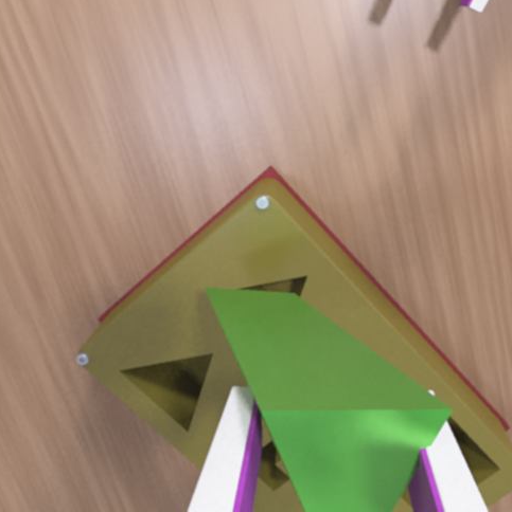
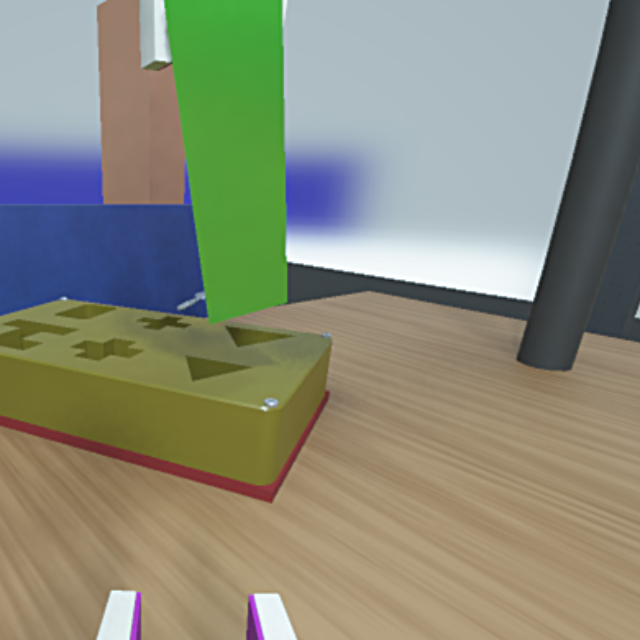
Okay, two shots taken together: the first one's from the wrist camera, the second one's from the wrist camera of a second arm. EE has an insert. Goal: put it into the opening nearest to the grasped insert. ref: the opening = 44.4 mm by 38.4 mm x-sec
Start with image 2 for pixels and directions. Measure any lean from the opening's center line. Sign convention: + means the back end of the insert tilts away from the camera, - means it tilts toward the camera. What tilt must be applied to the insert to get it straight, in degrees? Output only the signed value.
+20

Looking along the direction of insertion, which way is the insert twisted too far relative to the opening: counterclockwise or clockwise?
clockwise

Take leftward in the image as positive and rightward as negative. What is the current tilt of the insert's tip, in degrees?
-8°

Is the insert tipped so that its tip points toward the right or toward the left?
Its tip points toward the right.

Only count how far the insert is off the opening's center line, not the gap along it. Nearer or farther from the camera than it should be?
nearer

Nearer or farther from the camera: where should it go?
farther

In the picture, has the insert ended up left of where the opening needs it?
No
